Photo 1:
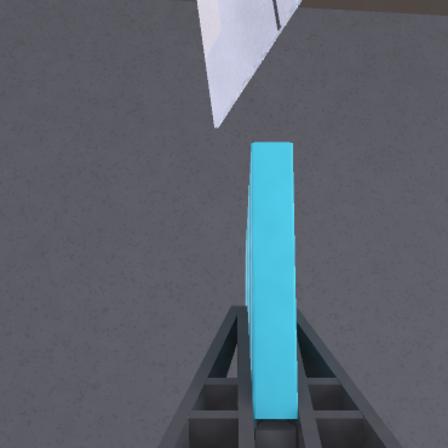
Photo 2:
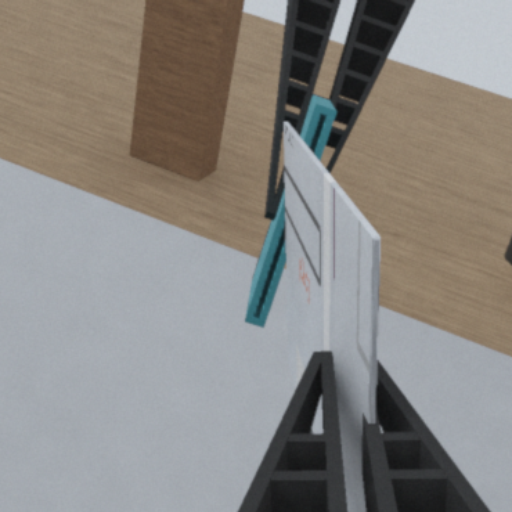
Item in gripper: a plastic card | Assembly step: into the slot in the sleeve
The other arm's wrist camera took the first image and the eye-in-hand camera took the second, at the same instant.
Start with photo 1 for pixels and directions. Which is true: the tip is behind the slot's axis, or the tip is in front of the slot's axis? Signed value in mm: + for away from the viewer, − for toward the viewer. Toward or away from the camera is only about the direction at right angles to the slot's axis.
0

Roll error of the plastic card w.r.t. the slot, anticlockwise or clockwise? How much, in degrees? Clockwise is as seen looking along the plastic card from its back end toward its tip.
19° anticlockwise

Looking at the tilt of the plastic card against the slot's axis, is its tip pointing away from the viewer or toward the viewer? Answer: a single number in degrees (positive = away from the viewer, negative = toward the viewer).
0

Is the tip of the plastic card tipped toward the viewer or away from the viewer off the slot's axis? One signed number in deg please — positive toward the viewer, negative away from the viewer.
0

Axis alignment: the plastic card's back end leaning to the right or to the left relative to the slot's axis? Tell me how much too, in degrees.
8° left
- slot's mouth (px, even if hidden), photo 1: [263, 214]
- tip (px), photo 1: [262, 58]
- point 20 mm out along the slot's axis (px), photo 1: [262, 107]
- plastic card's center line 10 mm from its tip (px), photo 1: [254, 9]
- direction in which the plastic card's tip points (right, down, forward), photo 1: [0.13, 0.97, -0.22]
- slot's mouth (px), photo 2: [288, 221]
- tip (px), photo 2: [287, 248]
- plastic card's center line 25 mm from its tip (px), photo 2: [303, 286]
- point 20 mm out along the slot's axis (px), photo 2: [288, 239]
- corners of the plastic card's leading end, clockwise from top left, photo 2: [283, 128], [287, 128], [291, 355], [288, 355]
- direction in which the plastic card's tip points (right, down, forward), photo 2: [-0.14, -0.38, 0.91]
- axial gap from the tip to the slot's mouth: 29 mm
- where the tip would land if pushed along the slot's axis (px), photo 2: [288, 220]
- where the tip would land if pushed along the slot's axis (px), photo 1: [263, 214]

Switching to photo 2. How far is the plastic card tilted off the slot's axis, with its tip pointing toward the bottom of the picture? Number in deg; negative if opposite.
-3

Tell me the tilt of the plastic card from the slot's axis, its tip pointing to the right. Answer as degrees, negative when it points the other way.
-7
